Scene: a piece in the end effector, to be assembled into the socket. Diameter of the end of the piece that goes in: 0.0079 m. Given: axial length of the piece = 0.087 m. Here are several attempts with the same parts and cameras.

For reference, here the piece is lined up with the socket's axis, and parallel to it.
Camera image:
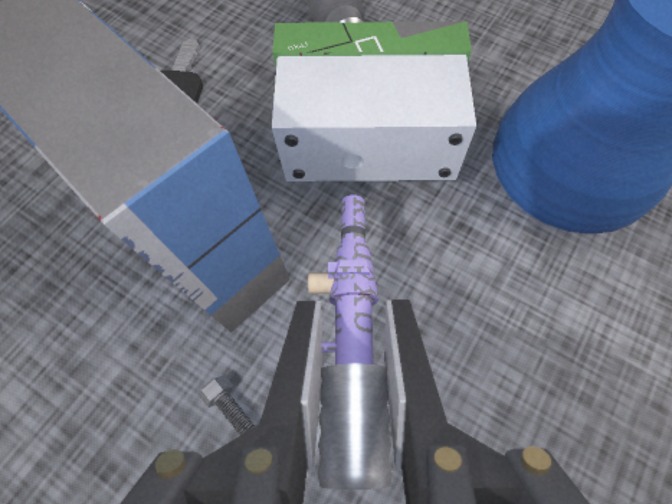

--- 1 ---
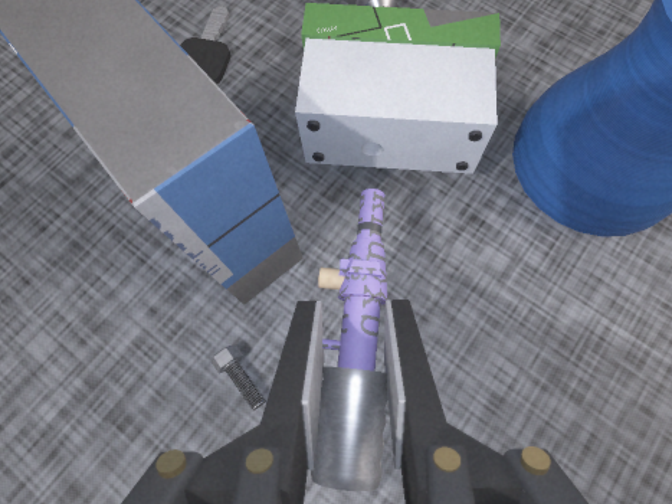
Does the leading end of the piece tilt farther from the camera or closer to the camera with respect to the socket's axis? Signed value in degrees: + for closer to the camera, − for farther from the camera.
3

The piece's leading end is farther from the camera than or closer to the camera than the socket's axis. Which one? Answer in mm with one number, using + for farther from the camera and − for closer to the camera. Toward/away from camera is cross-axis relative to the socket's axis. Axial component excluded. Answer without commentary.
-7.5

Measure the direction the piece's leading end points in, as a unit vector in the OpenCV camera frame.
[0.10, -0.96, 0.25]

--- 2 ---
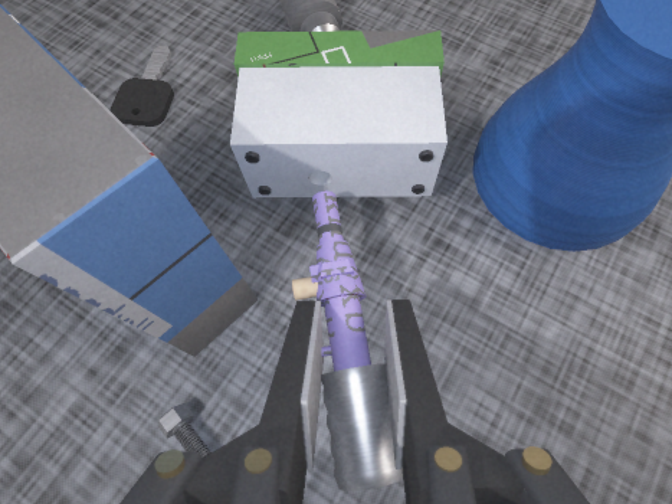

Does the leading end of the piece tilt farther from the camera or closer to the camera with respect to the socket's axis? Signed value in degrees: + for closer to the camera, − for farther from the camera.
5

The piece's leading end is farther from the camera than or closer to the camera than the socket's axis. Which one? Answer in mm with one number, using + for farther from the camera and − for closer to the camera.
-0.3

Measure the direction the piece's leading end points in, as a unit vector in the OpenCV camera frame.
[-0.17, -0.95, 0.27]

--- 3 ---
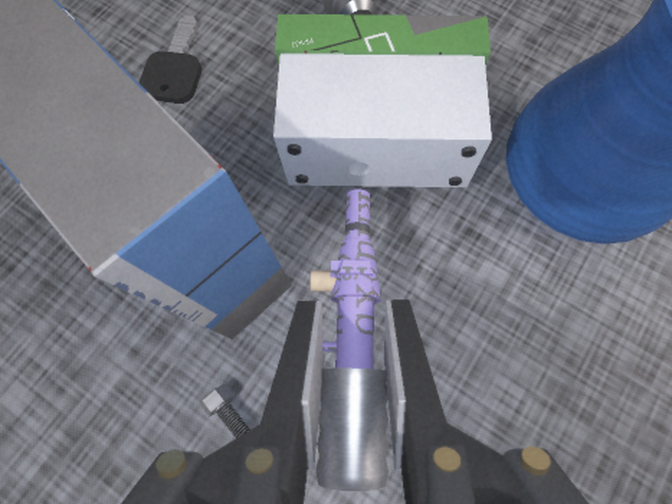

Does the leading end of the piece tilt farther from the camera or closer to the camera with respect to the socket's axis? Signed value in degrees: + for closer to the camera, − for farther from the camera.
0

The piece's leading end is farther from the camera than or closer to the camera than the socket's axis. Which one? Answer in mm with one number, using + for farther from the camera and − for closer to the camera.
-0.1

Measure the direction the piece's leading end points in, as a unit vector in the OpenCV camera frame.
[0.02, -0.96, 0.27]

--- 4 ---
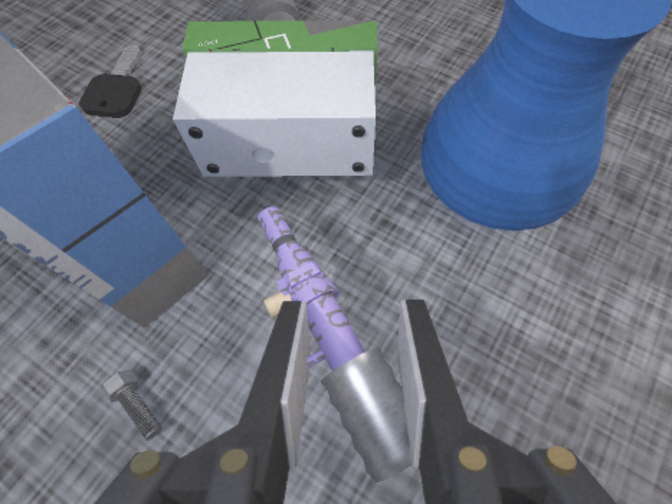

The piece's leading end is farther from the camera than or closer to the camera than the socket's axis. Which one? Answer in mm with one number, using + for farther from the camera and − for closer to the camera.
-1.1

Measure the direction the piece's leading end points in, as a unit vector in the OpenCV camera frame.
[-0.49, -0.82, 0.29]

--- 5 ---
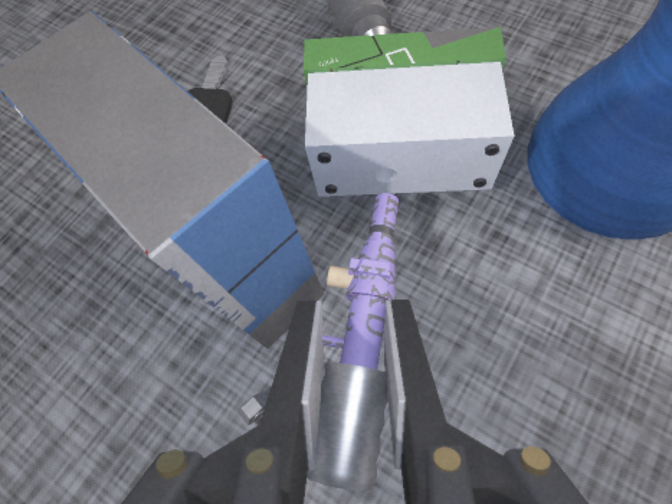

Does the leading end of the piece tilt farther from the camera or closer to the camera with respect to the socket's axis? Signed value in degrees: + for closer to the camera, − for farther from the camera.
2

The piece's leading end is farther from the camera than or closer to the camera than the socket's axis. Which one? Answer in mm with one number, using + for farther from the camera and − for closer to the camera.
-2.9

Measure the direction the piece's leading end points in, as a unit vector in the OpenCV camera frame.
[0.18, -0.94, 0.31]
